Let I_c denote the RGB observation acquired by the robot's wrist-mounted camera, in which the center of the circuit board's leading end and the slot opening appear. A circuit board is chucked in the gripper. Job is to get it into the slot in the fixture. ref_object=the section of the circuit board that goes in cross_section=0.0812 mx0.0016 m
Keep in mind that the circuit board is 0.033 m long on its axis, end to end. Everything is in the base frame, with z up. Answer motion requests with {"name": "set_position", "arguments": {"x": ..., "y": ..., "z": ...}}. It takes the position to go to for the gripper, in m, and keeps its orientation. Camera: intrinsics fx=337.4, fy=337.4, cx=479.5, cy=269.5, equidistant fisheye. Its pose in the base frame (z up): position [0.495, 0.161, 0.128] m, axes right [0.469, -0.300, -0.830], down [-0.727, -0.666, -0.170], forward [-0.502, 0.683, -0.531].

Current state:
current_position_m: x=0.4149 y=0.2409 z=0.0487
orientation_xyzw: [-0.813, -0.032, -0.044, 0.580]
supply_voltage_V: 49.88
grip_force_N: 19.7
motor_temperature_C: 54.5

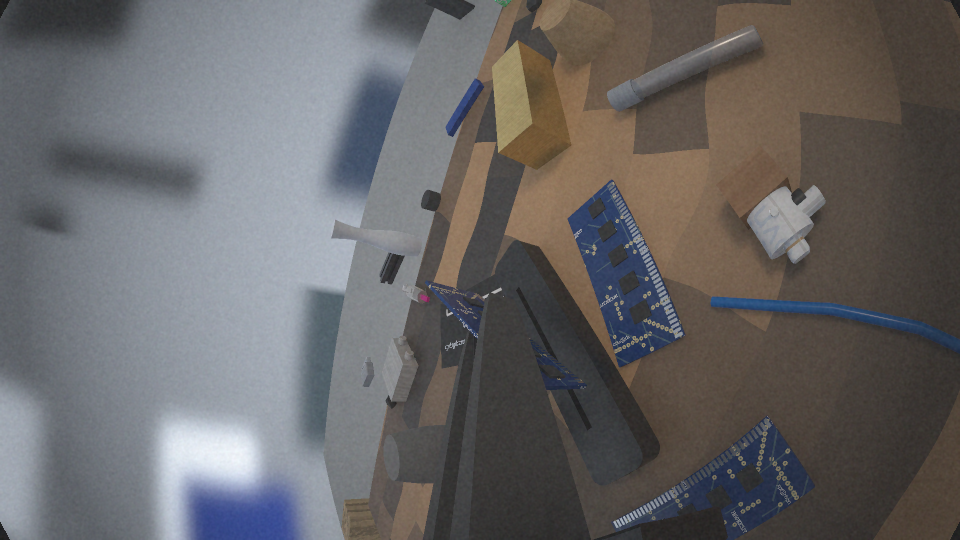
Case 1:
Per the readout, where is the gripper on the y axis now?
0.2409 m

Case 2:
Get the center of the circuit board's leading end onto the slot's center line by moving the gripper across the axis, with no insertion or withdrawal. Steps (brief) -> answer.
Now at x=0.4149 y=0.2409 z=0.0487
Move by x=-0.0015 y=-0.0081 z=0.0000
x: 0.4149 - 0.0015 = 0.4134
y: 0.2409 - 0.0081 = 0.2328
z: 0.0487 + 0.0000 = 0.0487
=> {"name": "set_position", "arguments": {"x": 0.4134, "y": 0.2328, "z": 0.0487}}
